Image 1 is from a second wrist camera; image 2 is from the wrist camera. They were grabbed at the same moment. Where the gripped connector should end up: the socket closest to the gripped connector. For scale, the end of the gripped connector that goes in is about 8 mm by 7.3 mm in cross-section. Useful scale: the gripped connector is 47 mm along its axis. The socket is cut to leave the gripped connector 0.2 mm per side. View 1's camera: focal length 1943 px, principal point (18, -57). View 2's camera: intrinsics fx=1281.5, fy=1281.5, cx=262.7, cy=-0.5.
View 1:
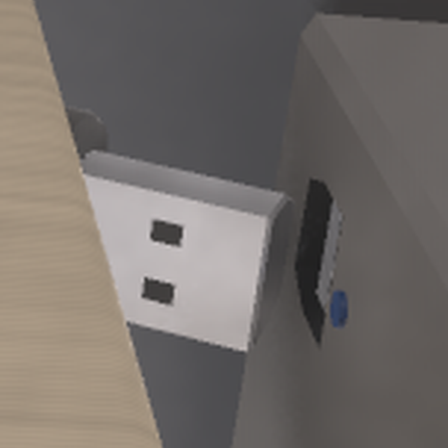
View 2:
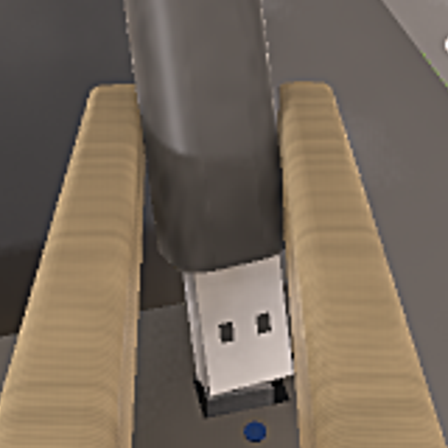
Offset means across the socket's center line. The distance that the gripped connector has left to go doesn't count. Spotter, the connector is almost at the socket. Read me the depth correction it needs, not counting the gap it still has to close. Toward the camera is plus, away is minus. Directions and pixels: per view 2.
-1.6 mm

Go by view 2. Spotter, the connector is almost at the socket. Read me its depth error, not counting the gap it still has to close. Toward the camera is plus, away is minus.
+1.6 mm

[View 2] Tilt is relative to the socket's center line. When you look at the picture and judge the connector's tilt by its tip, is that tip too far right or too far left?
The tip is too far right.

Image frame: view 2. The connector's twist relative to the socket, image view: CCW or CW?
CCW

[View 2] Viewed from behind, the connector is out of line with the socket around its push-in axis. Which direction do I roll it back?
Clockwise

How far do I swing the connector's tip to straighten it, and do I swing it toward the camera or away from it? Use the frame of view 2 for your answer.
24°, away from the camera
